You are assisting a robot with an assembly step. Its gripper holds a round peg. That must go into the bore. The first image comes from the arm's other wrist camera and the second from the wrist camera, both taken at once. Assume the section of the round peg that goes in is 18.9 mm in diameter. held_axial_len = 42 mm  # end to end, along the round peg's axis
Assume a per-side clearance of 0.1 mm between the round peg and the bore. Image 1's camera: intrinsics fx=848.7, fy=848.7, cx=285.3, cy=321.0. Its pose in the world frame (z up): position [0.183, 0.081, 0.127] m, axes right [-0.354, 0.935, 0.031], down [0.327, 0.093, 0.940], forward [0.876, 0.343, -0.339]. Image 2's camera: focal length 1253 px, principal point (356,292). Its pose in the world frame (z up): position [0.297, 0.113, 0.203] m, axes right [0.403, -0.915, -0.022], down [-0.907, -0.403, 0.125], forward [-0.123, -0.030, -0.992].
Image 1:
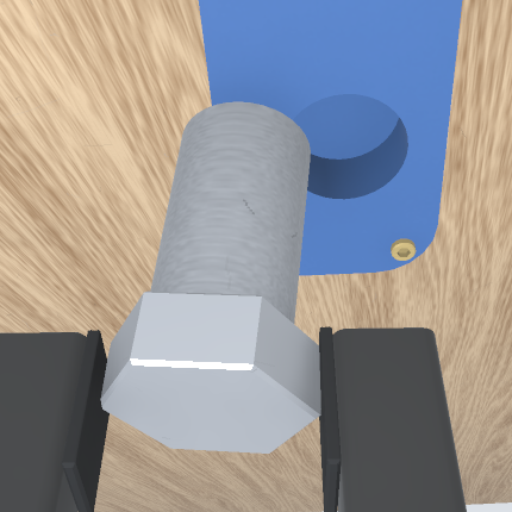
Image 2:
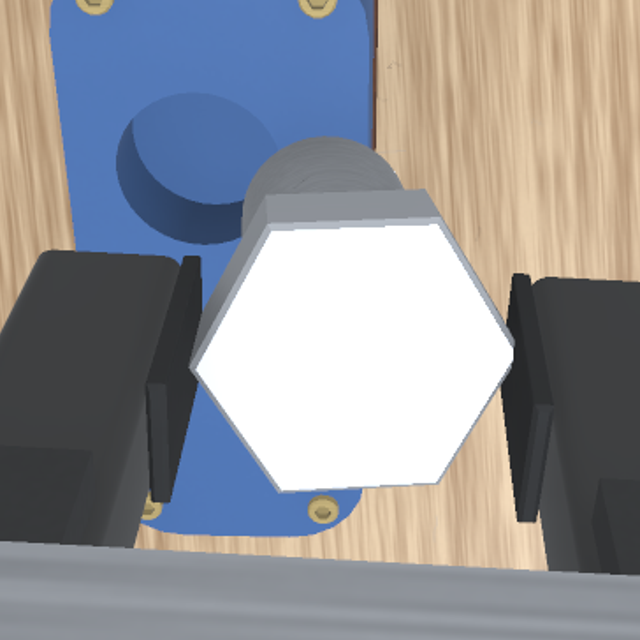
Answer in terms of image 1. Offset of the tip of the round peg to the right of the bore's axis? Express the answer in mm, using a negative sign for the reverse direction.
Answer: -15
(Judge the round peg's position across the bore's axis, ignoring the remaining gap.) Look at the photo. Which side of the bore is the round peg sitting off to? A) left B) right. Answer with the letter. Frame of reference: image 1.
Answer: A
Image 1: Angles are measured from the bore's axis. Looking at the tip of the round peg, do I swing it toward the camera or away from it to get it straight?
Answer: Away
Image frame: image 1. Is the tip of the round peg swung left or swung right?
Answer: It's swung right.
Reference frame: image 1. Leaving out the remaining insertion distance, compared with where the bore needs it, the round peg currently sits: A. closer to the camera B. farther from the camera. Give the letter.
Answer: A
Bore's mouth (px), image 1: (345,149)
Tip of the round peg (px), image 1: (246,150)
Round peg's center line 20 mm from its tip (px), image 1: (229,261)
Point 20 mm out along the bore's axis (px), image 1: (354,236)
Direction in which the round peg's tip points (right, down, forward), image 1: [0.09, -0.85, 0.52]
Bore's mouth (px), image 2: (199,171)
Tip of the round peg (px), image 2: (325,218)
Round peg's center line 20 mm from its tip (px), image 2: (337,274)
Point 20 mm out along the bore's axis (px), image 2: (172,255)
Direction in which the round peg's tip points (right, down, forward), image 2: [-0.08, -0.33, 0.94]
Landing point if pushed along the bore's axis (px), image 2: (327,201)
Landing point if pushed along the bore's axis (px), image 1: (246,133)
